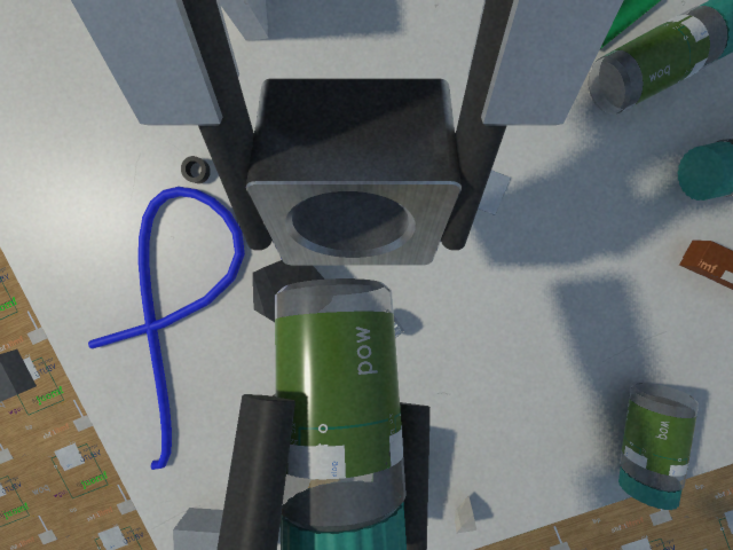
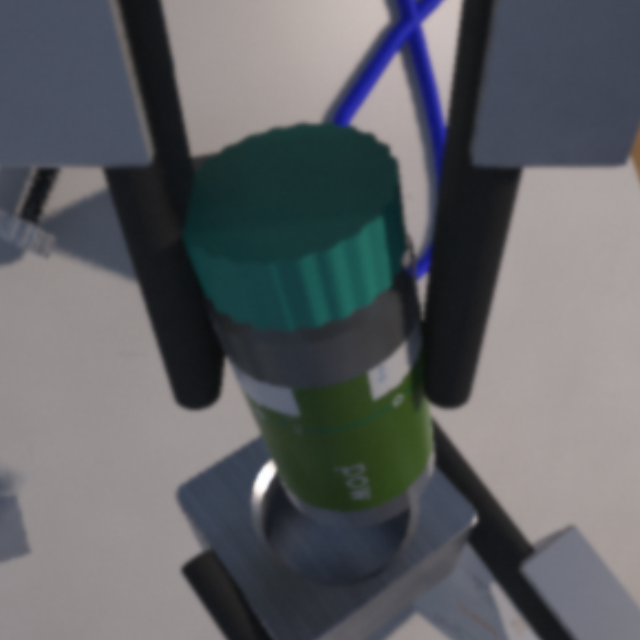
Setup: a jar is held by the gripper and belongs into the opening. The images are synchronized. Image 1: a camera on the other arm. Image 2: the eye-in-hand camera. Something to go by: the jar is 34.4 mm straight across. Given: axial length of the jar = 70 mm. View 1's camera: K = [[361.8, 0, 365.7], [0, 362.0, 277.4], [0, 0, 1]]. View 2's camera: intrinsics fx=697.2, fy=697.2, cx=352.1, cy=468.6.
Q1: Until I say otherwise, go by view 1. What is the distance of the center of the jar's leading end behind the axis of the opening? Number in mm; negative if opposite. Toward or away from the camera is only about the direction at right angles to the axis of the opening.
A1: -2.5
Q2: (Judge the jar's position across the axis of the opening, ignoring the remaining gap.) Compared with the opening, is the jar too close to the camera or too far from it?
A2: Too close
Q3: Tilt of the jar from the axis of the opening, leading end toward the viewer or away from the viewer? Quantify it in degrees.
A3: 12° toward
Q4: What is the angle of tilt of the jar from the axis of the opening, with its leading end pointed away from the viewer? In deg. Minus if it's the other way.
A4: -12
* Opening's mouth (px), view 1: [350, 229]
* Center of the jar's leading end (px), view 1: [334, 288]
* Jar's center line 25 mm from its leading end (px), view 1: [337, 374]
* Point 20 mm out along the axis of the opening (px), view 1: [349, 286]
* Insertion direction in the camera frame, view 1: [0.00, -0.92, 0.38]
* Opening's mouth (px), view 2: [335, 505]
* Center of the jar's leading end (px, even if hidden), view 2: [358, 465]
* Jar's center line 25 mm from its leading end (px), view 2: [339, 393]
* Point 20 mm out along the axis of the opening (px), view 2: [334, 469]
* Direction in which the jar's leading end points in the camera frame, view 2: [0.15, 0.56, 0.82]
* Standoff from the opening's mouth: 21.5 mm
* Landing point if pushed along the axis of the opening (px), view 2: [356, 503]
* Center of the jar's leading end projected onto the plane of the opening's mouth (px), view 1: [336, 225]
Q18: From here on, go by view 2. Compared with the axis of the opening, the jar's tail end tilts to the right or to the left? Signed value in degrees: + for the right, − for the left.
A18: -10
